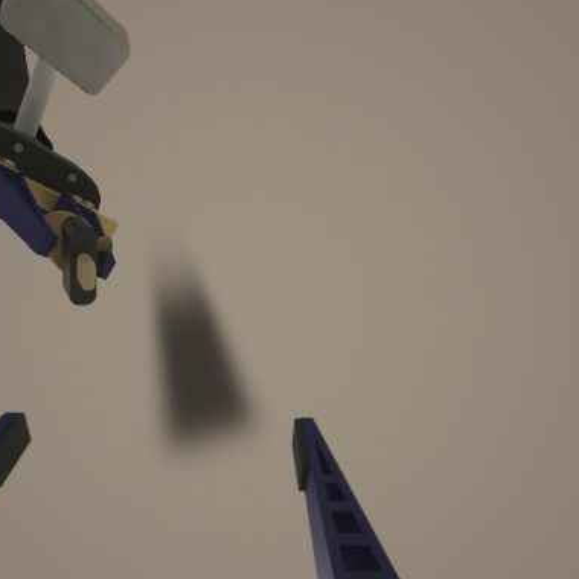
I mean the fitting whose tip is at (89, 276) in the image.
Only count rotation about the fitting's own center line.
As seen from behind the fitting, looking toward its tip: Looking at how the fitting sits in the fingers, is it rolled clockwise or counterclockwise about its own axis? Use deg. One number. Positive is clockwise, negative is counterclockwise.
28
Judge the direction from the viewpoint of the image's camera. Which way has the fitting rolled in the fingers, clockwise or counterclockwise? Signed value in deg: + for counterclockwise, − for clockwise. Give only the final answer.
28
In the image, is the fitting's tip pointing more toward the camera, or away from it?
toward
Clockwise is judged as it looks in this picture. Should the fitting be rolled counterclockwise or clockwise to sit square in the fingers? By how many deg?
clockwise, 28°
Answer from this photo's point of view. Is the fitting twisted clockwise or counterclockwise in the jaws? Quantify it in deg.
counterclockwise, 28°
